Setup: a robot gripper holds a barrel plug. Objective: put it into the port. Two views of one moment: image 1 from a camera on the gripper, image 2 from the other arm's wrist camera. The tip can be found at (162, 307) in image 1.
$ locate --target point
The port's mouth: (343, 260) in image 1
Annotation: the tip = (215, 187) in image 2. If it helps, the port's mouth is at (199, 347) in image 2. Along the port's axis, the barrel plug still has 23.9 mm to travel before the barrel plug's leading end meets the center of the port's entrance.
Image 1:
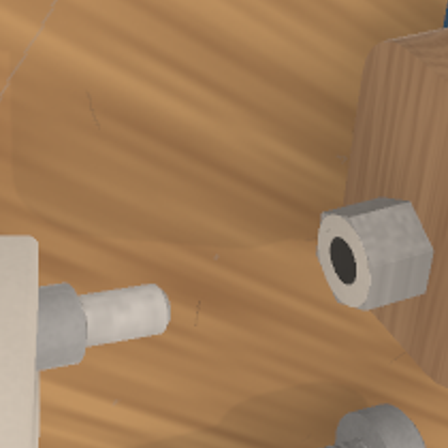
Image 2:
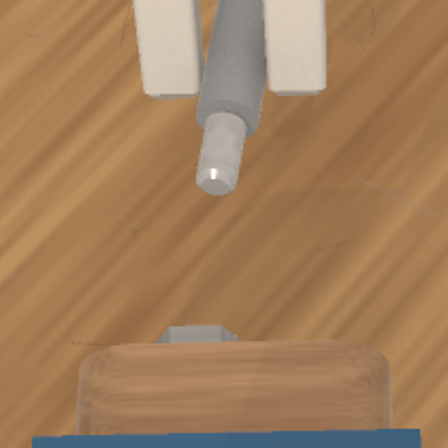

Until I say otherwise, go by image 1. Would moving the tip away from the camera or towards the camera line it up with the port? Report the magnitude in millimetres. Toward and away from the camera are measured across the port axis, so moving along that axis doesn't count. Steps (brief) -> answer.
Image 1: tip at (162, 307), port at (343, 260)
Image 2: tip at (215, 187), port at (199, 347)
Let g be the gap along the axis, d the offset away from image 1's camera, and s the offset downward in image 1
s ≈ -0.3 mm
In image 1 it looks 20.2 mm out along the axis: 0.88 g + 0.47 d = 20.2
In image 2 it looks 21.4 mm out along the axis: 0.87 g - 0.39 d + 0.31 s = 21.4
Solving: g = 23.9 mm, d = -1.8 mm
So: away, 1.8 mm
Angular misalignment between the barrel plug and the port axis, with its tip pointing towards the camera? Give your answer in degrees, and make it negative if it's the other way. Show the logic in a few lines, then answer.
If it were straight, the barrel plug would be seen about 70° from end-on
It's seen about 65° from end-on
Its rear end leans 70 - 65 = 5° towards the camera, so its tip points away from the camera
So: -5
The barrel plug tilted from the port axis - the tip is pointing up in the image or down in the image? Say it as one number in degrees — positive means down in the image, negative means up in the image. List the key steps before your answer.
Tip at (162, 307)
10 mm back along its center line: (78, 321)
If it were straight, that would be at (77, 330)
The difference has a component of 8.5 px up in the image
At about 9.52 px/mm, that's 8.5 / 9.52 = 0.9 mm
Its rear end leans asin(0.9 / 10) = 5° that way, so its tip points down in the image
So: 5
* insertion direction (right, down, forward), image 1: [0.92, -0.19, 0.34]
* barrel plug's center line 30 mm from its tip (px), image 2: (246, 11)
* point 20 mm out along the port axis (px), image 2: (203, 217)
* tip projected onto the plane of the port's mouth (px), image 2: (211, 342)
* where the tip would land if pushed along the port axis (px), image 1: (350, 256)
